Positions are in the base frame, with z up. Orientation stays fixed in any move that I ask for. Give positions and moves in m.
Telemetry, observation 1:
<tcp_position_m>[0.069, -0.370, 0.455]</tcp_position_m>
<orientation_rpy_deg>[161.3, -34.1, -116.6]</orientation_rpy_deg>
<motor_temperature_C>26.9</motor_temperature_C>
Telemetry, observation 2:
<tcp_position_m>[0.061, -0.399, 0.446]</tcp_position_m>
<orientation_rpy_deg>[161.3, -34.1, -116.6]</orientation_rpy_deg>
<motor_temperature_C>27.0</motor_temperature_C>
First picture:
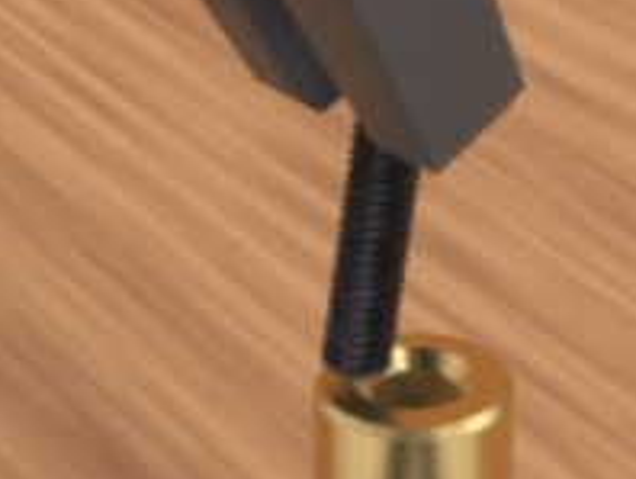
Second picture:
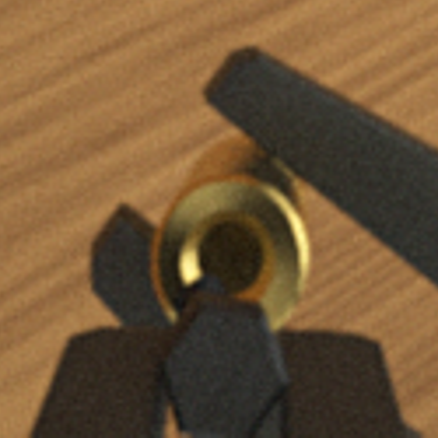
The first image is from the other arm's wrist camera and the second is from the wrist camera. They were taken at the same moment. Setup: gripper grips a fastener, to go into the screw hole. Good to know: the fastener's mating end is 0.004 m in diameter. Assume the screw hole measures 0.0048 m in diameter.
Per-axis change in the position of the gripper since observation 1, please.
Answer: [-0.008, -0.029, -0.009]
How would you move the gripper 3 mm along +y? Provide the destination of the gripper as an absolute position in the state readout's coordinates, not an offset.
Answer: [0.061, -0.396, 0.446]
